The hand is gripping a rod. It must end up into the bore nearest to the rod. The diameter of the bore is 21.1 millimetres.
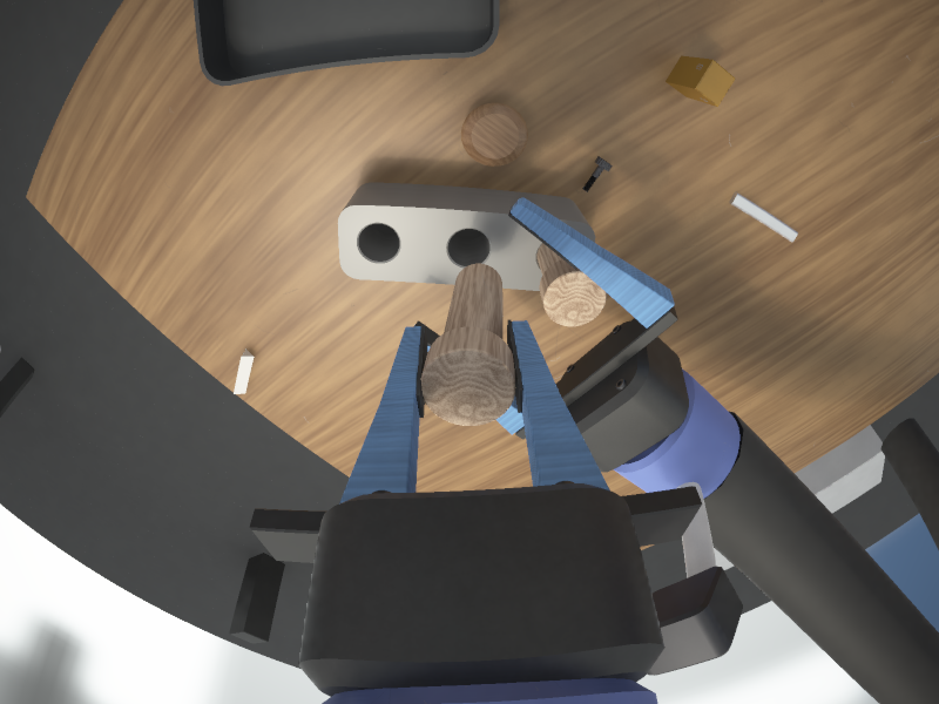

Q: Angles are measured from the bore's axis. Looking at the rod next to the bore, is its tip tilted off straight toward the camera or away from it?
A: Its tip is tilted off away from the camera.

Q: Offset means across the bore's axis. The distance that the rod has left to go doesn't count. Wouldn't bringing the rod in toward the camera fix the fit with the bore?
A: Yes

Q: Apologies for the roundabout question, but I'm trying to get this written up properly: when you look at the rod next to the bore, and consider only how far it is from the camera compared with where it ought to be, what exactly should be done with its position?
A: Move it closer to the camera

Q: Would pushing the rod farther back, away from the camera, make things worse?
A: Yes

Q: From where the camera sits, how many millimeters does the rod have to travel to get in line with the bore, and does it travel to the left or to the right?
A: 4 mm, to the left

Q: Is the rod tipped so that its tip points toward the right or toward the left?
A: Its tip points toward the right.

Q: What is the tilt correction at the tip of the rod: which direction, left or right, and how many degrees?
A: Left, 4°
